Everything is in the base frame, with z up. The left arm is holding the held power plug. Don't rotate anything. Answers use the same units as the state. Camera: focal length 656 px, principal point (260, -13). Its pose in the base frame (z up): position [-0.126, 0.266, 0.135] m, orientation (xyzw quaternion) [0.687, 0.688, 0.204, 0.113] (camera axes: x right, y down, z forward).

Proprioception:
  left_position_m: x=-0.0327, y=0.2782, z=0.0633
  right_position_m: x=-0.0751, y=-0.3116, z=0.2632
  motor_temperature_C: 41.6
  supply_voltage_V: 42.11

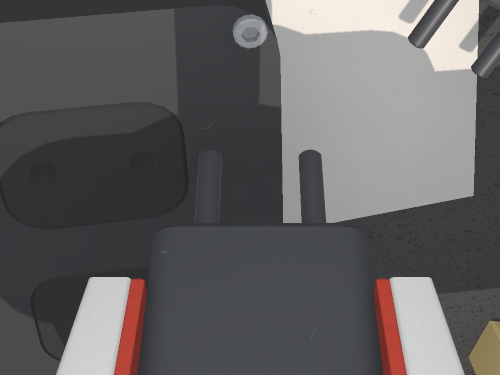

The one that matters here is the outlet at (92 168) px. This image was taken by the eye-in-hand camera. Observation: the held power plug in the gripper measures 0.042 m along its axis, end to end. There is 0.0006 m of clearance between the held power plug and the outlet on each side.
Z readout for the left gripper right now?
0.0633
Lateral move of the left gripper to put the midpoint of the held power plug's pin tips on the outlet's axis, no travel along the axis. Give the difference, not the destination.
x=0.0043, y=-0.0321, z=0.0000
